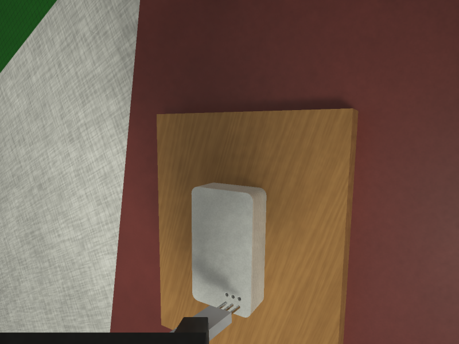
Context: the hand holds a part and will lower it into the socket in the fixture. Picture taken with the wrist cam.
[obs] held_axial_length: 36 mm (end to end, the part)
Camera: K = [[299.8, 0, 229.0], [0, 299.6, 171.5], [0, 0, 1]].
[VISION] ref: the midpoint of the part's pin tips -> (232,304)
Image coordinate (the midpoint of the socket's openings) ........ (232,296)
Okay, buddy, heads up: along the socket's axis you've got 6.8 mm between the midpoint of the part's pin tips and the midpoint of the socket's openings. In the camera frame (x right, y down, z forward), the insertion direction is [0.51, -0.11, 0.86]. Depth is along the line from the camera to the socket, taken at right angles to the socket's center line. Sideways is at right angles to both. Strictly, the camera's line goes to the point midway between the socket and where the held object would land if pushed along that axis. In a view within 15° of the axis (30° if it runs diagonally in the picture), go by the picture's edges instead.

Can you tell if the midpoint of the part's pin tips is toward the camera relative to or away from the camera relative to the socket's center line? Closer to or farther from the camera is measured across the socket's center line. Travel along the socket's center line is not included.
Toward

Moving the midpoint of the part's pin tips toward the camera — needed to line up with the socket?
No

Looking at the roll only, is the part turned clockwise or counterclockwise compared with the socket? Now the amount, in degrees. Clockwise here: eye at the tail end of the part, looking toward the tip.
4 degrees counterclockwise

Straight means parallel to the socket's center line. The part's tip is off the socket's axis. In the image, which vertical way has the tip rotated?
Down

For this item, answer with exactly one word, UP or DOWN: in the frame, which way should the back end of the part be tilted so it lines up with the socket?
DOWN
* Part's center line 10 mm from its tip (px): (219,314)
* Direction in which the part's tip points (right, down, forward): [0.55, -0.04, 0.83]
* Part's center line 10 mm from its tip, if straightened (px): (220,316)
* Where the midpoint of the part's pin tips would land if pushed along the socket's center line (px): (239,298)
